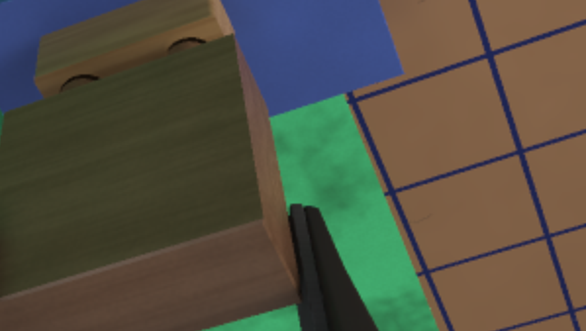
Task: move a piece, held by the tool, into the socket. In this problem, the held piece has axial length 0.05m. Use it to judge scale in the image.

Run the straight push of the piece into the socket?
Yes. It's lined up and straight, so push it straight in.
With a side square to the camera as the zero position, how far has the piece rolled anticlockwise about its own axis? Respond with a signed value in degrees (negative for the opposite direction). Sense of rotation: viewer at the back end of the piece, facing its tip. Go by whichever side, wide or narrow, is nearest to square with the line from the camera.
23
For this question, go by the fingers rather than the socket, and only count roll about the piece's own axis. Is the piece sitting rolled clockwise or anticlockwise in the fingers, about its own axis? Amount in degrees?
23 degrees anticlockwise
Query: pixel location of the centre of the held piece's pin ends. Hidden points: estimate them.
(135, 77)
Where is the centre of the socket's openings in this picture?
(137, 77)
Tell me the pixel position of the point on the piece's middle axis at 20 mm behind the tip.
(136, 153)
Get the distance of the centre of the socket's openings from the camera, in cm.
16.9 cm
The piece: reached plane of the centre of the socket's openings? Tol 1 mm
Yes
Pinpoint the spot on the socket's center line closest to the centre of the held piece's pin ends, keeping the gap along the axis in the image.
(137, 78)
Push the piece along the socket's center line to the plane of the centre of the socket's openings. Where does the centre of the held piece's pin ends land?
(135, 75)
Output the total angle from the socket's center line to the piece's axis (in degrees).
0
